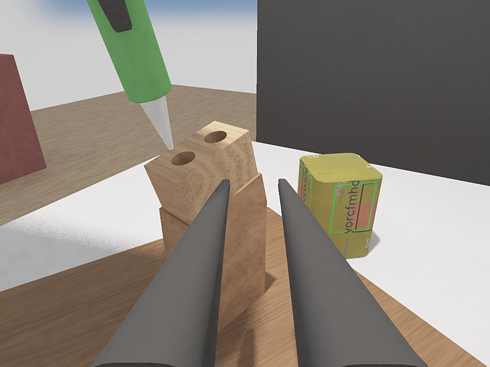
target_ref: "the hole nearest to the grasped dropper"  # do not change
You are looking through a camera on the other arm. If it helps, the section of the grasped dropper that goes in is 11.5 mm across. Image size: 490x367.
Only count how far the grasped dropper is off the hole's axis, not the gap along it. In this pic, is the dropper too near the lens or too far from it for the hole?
Too near
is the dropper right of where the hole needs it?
no
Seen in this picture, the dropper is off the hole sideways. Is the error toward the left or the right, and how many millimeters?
Toward the left, 3.7 mm
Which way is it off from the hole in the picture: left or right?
Left
